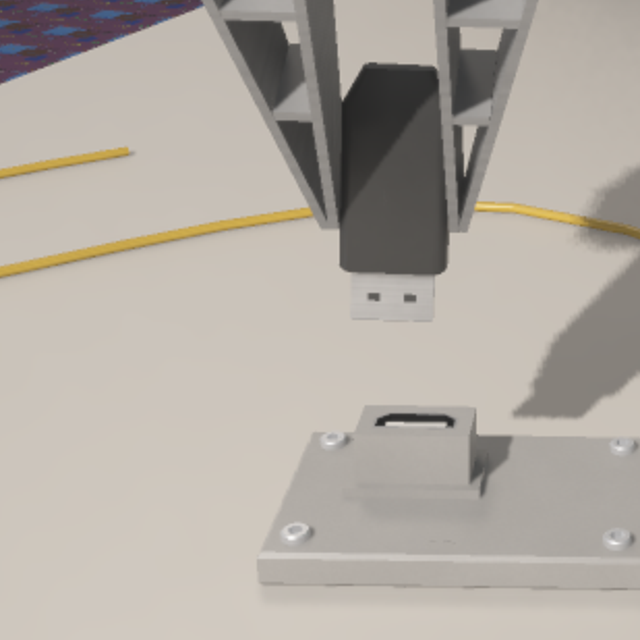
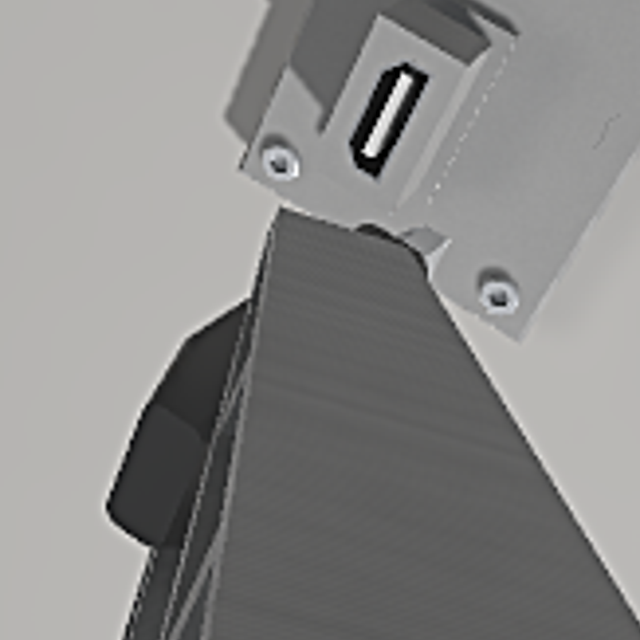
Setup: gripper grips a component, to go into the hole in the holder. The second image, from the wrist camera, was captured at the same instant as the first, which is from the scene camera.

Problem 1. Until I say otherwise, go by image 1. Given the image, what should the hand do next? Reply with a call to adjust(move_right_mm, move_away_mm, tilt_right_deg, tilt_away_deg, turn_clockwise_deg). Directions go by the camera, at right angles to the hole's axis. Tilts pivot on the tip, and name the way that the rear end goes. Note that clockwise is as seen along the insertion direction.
adjust(3.7, 13.6, -3, -5, 3)
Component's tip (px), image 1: (392, 317)
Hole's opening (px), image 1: (416, 420)
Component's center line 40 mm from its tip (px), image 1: (398, 91)
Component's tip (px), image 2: (402, 284)
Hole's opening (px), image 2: (384, 118)
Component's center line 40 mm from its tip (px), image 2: (183, 453)
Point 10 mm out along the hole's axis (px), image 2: (352, 145)
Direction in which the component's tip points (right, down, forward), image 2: [0.46, -0.34, 0.82]
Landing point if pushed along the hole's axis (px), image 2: (482, 190)
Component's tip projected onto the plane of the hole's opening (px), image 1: (396, 458)
